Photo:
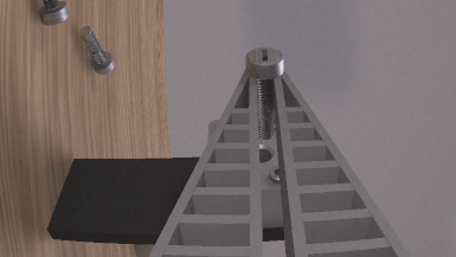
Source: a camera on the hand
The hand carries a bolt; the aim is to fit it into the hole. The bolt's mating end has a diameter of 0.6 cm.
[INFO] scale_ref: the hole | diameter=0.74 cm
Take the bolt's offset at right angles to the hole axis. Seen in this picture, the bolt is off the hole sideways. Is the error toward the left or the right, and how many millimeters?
Toward the right, 2 mm
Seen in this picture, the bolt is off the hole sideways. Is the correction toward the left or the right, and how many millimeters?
Toward the left, 2 mm
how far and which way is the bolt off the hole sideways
2 mm right
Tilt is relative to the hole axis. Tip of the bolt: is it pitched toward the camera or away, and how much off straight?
Toward, 3°
